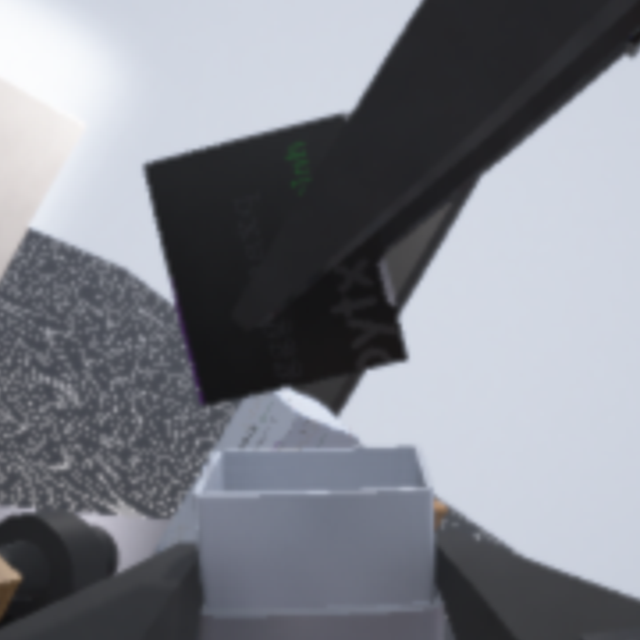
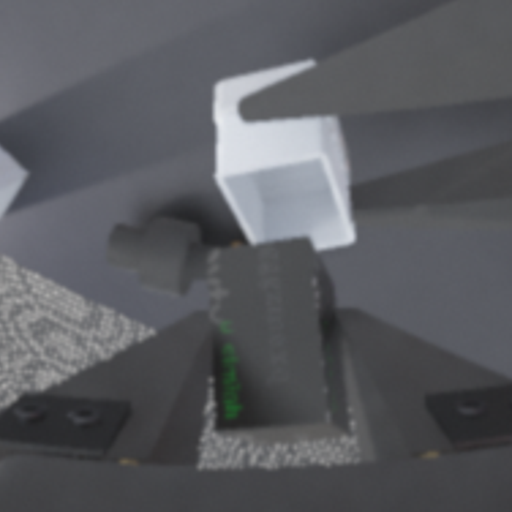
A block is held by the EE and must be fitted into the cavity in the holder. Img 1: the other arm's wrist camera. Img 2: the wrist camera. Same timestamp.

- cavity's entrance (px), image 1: [315, 469]
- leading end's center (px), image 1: [309, 372]
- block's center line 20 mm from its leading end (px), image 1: [286, 278]
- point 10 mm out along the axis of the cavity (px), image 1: [312, 422]
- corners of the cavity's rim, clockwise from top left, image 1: [221, 452], [414, 446], [426, 486], [199, 493]
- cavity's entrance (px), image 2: [290, 211]
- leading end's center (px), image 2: [276, 268]
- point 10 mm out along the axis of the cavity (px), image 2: [291, 238]
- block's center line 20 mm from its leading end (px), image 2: [281, 334]
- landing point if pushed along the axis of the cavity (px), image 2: [274, 215]
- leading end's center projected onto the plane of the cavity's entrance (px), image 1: [313, 462]

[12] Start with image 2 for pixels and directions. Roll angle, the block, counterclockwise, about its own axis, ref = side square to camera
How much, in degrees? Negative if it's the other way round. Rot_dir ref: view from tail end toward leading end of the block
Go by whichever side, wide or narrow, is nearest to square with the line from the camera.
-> +12

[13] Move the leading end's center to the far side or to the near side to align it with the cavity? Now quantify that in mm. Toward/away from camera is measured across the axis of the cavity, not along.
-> 1.6 mm to the near side

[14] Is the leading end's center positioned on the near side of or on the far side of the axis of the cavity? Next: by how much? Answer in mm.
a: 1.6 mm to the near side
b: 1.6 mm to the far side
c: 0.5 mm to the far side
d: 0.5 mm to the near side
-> b

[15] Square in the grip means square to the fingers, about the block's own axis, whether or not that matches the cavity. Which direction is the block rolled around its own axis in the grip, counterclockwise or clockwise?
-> counterclockwise

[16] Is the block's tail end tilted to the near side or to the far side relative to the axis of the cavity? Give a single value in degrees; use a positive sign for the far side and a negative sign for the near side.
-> +11

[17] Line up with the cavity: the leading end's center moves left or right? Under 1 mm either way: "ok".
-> right

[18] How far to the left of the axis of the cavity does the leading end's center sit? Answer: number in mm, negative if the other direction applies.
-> +4.8
